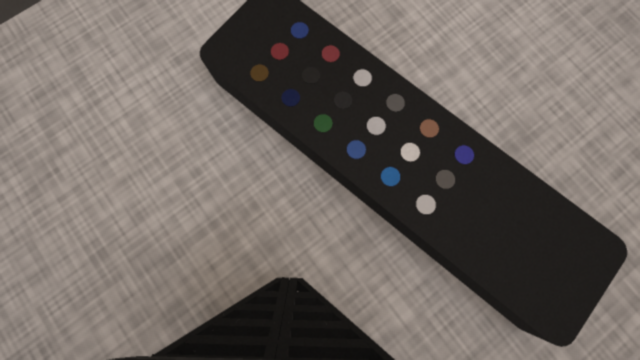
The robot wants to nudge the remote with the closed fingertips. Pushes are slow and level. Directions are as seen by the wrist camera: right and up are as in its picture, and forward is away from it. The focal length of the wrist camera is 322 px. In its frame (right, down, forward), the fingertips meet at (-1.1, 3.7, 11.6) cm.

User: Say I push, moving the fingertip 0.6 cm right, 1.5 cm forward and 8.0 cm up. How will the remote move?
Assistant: It slides, and turns clockwise by about 20° (seen from above).

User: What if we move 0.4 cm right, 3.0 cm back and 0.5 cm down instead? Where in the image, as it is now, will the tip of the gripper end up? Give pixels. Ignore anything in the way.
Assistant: (293, 337)

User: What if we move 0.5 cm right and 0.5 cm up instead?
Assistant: (303, 269)

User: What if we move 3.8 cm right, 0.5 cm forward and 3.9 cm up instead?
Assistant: (392, 175)
